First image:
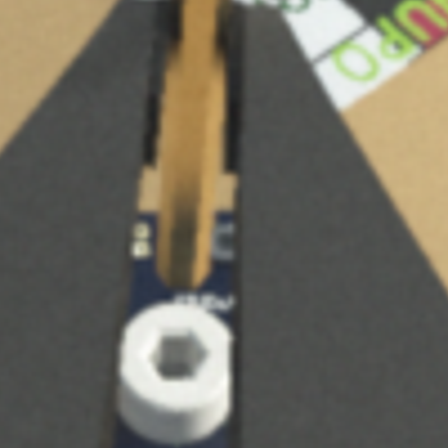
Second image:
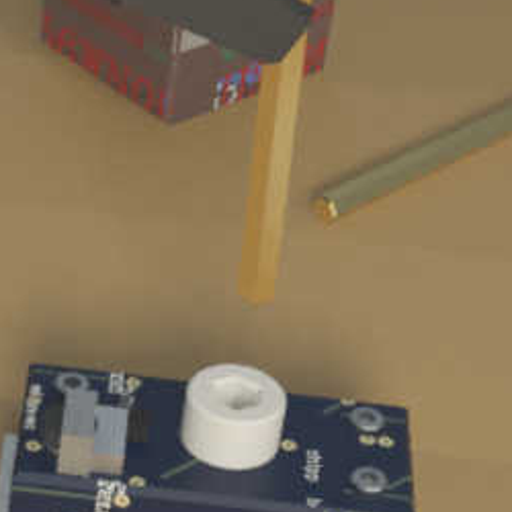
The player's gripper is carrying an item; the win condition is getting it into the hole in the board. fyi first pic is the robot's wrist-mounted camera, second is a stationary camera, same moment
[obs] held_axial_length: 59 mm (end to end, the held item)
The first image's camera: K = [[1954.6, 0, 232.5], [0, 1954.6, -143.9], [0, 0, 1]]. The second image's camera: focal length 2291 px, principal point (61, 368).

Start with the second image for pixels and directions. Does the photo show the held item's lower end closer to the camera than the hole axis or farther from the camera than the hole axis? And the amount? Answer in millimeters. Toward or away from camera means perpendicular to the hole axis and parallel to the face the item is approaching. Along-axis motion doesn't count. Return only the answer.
Closer, 0.3 mm
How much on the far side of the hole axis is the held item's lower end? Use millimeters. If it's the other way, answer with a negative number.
-0.3
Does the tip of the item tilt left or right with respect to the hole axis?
Right
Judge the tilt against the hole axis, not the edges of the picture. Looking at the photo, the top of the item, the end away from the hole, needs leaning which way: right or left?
right
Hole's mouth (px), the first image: (175, 354)
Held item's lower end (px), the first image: (182, 271)
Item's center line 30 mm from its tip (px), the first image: (195, 76)
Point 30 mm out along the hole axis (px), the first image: (183, 171)
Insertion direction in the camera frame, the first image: [-0.05, 0.70, 0.71]
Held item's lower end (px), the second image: (255, 293)
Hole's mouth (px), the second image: (237, 392)
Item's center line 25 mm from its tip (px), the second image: (279, 98)
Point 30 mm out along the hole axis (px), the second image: (273, 171)
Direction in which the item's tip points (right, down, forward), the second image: [-0.05, 0.80, 0.60]
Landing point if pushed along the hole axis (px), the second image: (238, 394)
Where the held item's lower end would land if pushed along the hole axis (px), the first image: (177, 352)
